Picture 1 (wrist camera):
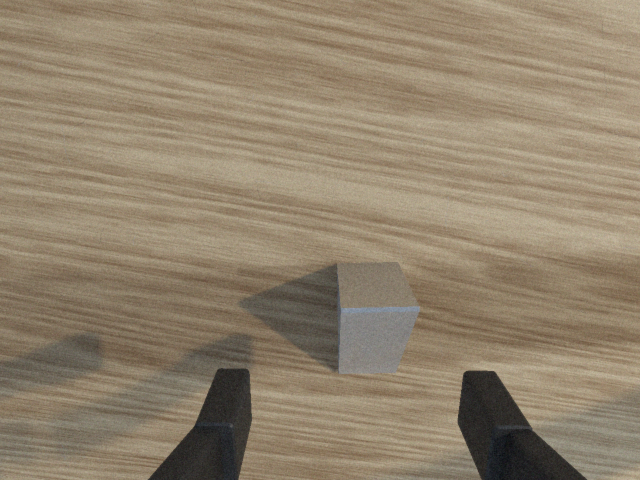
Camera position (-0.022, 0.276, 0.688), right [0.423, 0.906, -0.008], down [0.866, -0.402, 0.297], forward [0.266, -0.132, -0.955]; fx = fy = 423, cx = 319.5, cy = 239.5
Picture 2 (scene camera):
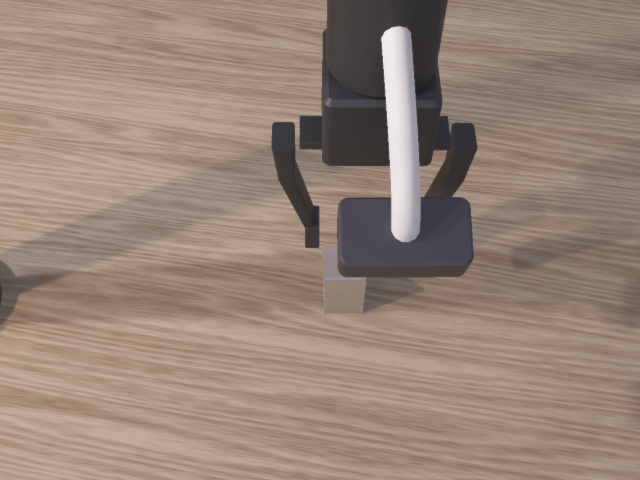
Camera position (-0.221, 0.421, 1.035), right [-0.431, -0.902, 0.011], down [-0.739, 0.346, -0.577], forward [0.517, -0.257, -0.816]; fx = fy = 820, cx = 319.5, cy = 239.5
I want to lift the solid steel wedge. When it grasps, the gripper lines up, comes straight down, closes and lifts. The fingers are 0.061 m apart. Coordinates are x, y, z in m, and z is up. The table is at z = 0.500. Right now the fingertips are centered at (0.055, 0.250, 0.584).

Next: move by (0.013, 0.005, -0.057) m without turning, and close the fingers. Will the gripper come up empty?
No
